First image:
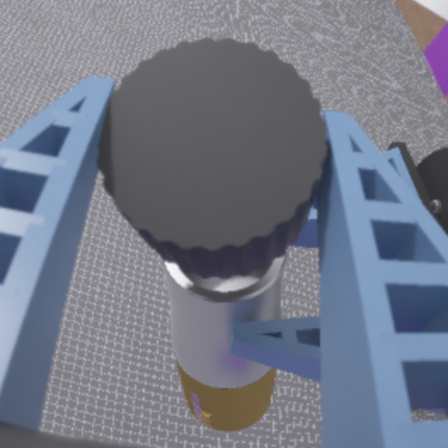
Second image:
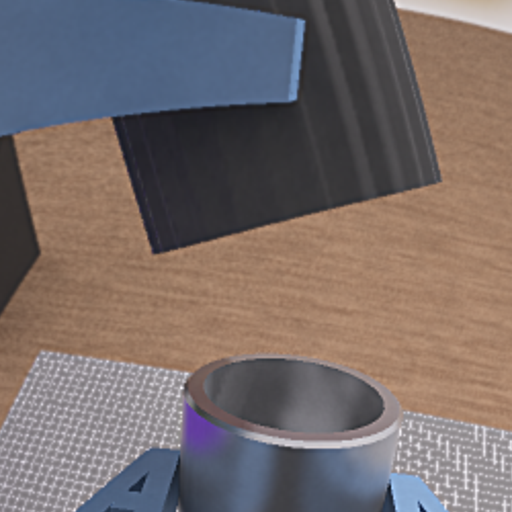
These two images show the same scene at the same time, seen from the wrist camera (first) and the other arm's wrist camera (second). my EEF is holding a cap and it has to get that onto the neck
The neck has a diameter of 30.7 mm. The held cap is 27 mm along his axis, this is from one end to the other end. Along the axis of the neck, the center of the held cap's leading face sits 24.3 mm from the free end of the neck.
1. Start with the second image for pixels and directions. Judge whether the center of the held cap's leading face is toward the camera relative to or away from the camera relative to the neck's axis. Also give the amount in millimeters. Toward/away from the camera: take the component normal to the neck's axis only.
0 mm
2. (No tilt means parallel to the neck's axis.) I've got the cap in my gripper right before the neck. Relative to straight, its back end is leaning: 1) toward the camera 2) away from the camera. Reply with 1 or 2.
2
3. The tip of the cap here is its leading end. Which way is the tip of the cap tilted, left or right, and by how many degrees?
Right, 21.8 degrees
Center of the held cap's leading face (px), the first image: (221, 189)
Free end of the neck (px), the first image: (224, 246)
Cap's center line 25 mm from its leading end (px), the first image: (210, 138)
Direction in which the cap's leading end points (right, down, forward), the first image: [0.05, 0.48, 0.87]
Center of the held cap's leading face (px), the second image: (296, 212)
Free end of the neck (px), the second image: (294, 391)
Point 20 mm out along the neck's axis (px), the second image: (313, 248)
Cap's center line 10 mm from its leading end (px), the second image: (275, 138)
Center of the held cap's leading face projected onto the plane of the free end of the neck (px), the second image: (274, 387)
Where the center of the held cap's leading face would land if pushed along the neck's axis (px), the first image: (223, 256)
